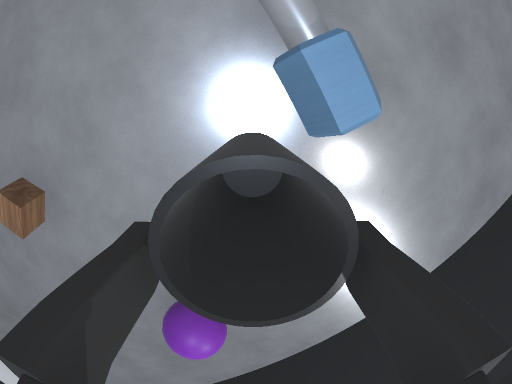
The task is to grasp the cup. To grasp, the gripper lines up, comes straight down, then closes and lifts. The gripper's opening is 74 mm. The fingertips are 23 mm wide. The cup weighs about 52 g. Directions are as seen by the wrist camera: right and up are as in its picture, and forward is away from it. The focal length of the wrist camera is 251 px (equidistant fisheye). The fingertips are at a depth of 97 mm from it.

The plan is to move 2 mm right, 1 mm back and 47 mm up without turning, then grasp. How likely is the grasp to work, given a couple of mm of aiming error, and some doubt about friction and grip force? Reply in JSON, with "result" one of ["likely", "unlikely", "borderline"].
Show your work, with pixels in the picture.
Open fingertips: (165, 129) and (347, 129)
Their height above the table: 54 mm
Way in: clear.
The fingers overlap it by 40 mm from their tips.
They meet a corner or a slope.
That's too steep for friction to hold.
Answer: {"result": "unlikely"}
